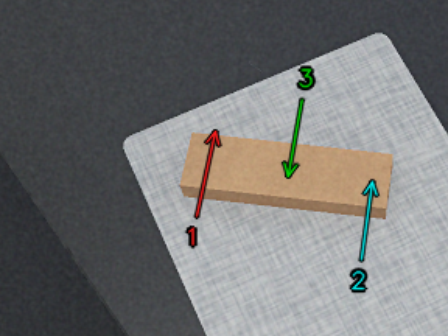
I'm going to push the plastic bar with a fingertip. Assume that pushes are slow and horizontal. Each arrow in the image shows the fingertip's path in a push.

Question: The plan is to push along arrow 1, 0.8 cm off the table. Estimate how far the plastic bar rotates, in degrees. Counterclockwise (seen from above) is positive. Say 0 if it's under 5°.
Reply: -41
